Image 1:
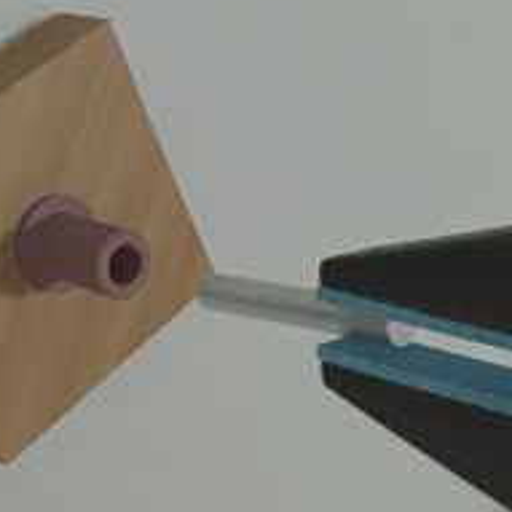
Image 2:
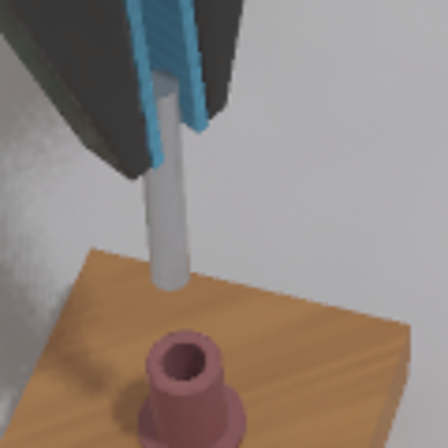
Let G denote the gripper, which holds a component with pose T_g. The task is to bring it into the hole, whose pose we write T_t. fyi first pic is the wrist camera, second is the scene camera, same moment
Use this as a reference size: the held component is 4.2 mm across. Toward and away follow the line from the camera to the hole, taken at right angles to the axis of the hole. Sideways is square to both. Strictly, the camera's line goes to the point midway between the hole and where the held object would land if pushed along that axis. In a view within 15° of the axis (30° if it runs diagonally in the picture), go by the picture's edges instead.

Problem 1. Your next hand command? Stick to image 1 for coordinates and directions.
Swing the component's tail end 3.5° toward the bottom of the picture and 4.4° further from the camera, pivoting on its leading end. Shift the component 0.7 mm further from the camera. Then guide it straight in.
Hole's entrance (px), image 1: [125, 265]
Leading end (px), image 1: [211, 291]
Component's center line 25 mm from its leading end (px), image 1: [375, 320]
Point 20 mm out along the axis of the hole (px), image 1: [242, 300]
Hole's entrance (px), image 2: [183, 360]
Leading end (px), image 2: [170, 275]
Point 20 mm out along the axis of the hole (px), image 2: [169, 257]
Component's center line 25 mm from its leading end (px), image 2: [158, 109]
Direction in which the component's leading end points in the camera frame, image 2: [-0.05, 0.70, 0.71]
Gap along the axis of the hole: 15.8 mm
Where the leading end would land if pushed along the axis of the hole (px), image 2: [181, 355]
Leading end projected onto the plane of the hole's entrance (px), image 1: [121, 263]
